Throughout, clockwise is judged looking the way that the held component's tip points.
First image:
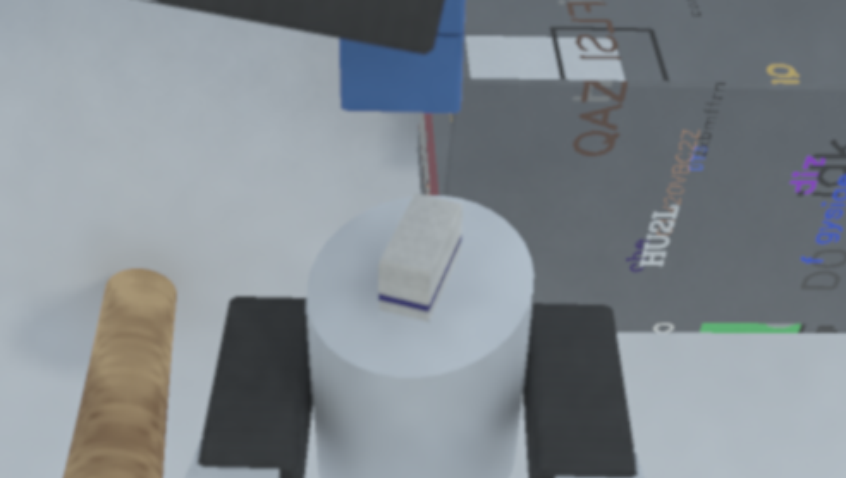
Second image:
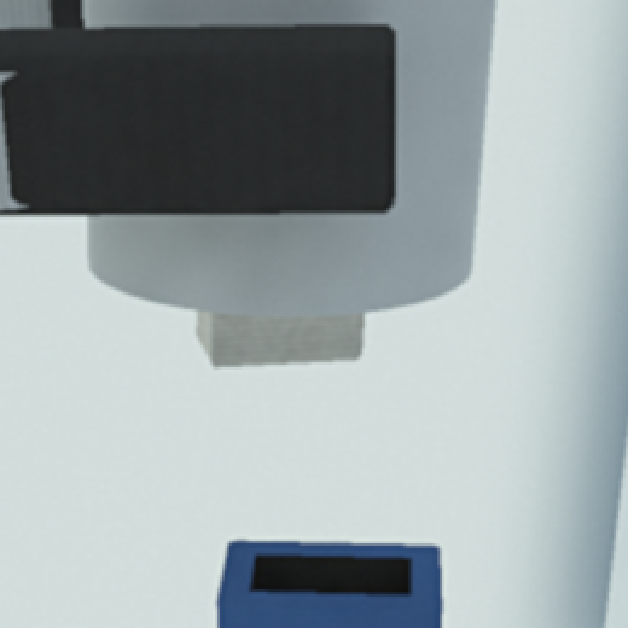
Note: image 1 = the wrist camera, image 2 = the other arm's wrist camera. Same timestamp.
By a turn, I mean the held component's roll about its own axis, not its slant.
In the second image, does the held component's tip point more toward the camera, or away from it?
Away
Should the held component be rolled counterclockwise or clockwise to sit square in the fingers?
Clockwise
